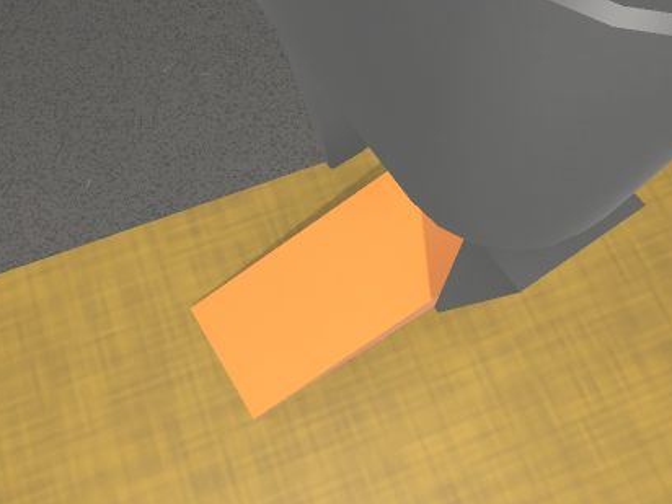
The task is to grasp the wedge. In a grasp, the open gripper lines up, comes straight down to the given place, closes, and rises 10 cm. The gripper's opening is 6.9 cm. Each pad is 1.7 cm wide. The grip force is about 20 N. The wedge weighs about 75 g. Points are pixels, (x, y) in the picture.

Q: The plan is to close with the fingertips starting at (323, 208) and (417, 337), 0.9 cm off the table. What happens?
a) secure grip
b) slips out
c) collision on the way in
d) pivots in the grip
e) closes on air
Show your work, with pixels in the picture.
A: Way in: clear.
The fingers overlap it by 0.9 cm from their tips.
Width at the pads: 5.4 cm
Once gripped, the pads press on it head-on.
Weight: about 75 g
Center of mass: (364, 270), 0.2 cm horizontally from the middle of where it's gripped
The pads can hold that.
Answer: a
